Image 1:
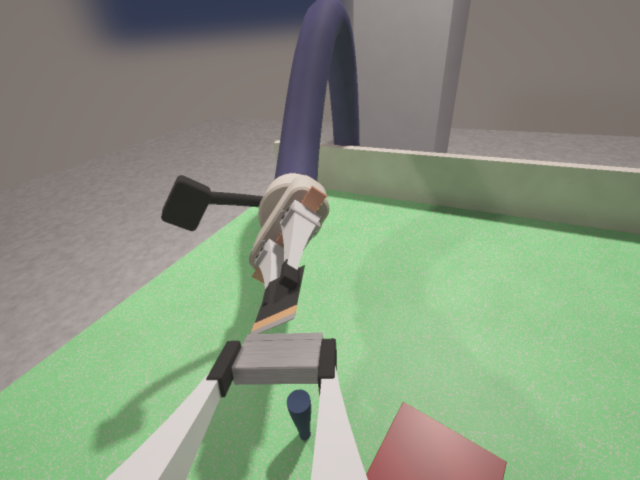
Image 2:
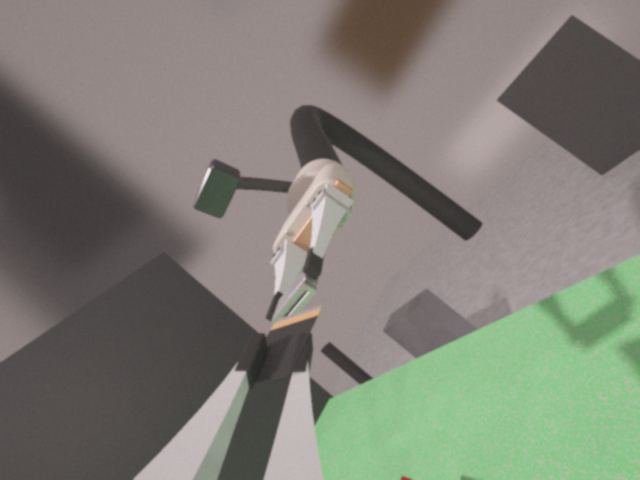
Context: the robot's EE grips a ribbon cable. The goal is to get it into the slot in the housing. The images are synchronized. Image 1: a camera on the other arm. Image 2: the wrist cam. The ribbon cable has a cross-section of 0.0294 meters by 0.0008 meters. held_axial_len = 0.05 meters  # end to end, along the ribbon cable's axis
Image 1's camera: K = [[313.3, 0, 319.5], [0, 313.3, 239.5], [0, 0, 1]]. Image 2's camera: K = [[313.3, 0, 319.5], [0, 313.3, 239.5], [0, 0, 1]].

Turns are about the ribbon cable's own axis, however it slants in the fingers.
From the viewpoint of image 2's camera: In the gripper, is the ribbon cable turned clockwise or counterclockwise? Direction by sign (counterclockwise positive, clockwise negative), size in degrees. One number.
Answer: 24.4
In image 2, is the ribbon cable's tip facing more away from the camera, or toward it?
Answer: away
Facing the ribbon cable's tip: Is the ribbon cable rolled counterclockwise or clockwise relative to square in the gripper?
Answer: clockwise
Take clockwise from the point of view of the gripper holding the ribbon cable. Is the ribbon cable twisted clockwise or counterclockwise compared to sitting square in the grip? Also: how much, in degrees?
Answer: 24.4° counterclockwise
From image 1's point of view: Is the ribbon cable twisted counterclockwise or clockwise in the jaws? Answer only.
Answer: clockwise
